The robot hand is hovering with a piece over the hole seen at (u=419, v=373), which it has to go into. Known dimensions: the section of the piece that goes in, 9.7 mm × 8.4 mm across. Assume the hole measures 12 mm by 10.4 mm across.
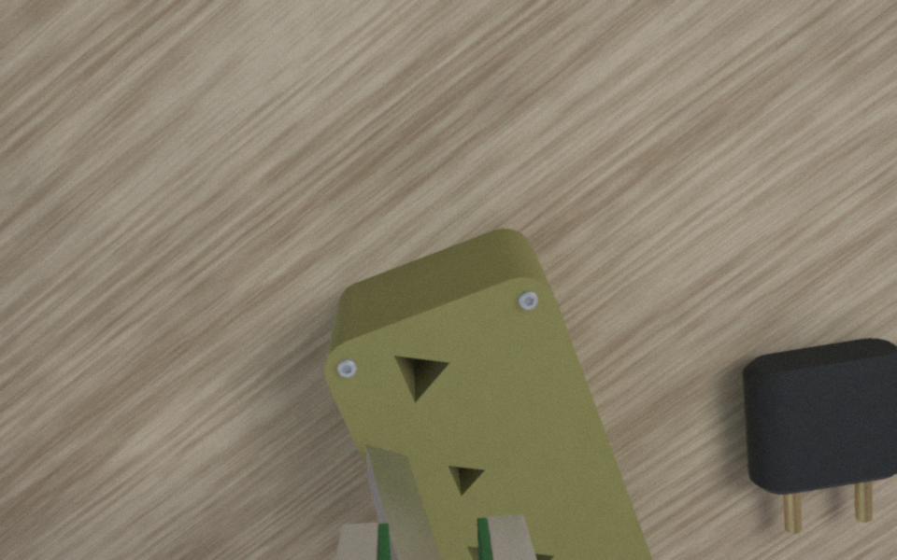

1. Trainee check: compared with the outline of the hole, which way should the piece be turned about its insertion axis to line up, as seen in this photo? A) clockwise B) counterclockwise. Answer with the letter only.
B

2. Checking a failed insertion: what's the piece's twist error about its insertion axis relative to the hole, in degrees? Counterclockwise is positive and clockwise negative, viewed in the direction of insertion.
-19°

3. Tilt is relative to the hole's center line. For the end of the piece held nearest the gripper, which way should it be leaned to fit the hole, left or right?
left

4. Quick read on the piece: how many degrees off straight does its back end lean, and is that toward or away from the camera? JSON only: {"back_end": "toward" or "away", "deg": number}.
{"back_end": "away", "deg": 11}

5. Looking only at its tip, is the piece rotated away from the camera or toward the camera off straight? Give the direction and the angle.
Toward the camera, 11°

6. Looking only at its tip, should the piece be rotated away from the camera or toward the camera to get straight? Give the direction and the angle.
Away from the camera, 11°

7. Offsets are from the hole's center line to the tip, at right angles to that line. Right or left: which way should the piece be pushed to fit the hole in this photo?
It should be pushed to the right.

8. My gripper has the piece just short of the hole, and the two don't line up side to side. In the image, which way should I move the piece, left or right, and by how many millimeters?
Right, 8.0 mm

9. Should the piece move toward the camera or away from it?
toward

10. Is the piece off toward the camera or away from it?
away

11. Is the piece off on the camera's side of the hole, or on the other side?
the other side
